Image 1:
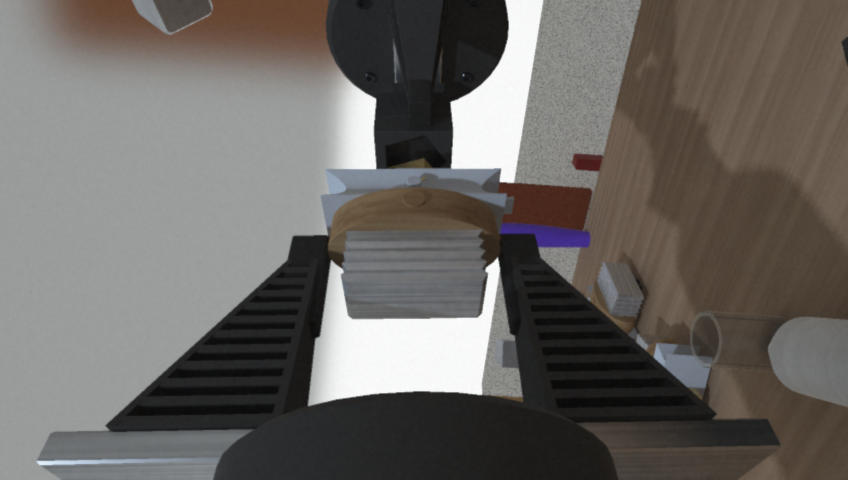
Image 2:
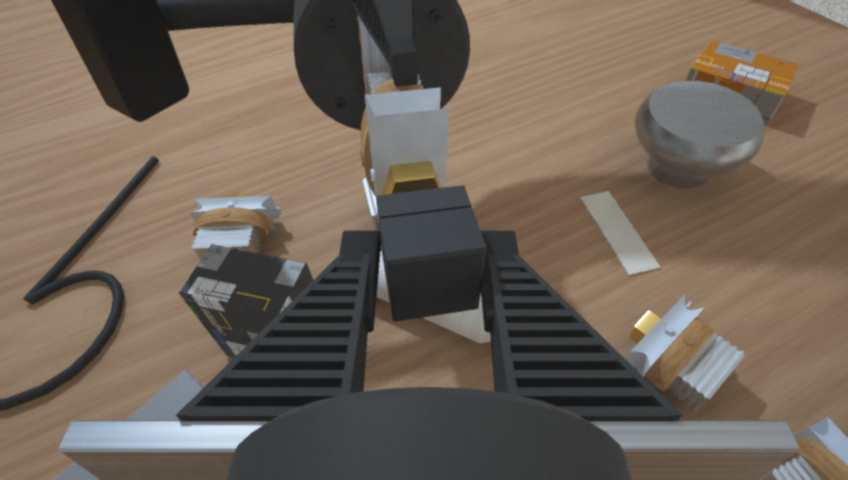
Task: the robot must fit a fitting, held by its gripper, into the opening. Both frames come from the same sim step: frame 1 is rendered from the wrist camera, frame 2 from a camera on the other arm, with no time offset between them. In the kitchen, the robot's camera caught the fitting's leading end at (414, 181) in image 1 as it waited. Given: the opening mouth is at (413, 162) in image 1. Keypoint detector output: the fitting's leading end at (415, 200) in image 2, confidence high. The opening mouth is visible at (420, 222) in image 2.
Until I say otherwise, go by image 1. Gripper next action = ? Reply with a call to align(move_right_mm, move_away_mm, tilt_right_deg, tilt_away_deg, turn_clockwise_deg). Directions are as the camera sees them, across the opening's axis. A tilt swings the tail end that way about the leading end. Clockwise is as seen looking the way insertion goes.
align(0.0, 0.0, 0, 0, 0)
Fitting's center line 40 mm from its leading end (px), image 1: (414, 282)
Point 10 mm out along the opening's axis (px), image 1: (414, 182)
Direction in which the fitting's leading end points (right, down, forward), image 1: [-0.03, -0.72, 0.69]
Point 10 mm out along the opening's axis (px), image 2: (415, 199)
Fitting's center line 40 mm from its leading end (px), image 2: (396, 124)
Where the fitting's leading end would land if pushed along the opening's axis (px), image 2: (420, 222)
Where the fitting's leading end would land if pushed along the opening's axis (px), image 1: (413, 162)
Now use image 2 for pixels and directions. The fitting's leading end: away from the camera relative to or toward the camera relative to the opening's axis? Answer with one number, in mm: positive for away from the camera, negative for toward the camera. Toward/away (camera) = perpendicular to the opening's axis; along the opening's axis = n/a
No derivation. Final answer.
0
